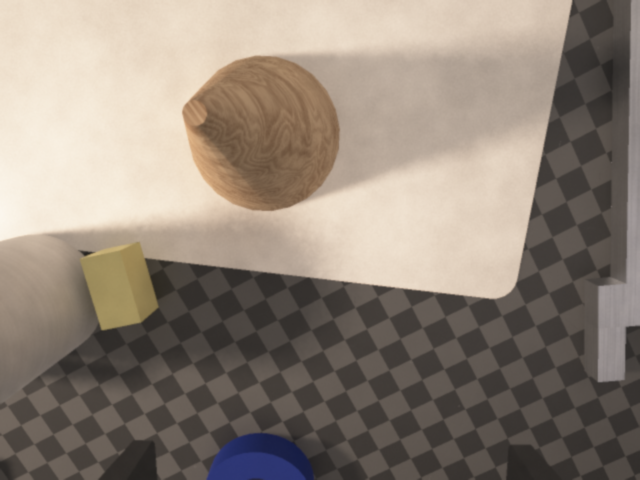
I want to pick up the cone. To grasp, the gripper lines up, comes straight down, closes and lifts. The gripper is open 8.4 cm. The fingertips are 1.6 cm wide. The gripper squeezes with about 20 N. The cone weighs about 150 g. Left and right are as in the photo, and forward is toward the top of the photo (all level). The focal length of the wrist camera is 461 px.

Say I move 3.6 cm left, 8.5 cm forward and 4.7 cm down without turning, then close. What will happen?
It's held firmly, and lifts cleanly.

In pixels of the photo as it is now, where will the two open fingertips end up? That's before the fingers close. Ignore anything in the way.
(79, 121) and (349, 120)

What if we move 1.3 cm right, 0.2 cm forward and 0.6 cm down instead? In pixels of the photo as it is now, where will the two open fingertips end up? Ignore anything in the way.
(216, 444) and (552, 448)

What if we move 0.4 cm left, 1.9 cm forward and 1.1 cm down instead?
(150, 371) and (477, 373)
